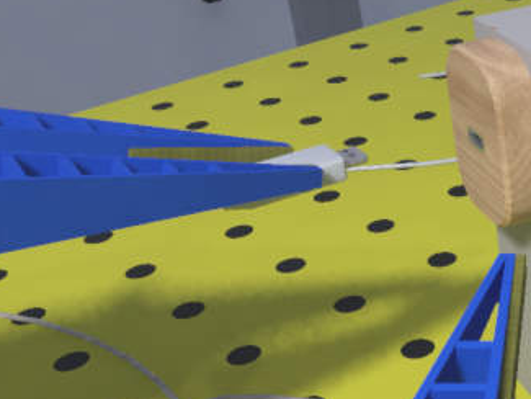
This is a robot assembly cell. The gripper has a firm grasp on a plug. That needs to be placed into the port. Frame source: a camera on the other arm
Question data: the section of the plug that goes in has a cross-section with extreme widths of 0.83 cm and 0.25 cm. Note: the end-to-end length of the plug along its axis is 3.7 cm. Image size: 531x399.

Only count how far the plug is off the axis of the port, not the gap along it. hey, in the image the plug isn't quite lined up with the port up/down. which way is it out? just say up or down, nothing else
up

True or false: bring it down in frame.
True

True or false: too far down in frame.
False

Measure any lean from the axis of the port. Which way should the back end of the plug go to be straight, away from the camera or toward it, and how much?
Away from the camera, 8 degrees.

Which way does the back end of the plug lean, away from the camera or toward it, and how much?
Toward the camera, 8 degrees.

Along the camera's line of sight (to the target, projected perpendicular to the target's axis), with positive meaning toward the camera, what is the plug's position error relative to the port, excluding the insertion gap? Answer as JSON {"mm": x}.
{"mm": -8.5}

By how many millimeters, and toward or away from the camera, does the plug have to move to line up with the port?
8.5 mm toward the camera.

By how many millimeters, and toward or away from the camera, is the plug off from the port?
8.5 mm away from the camera.
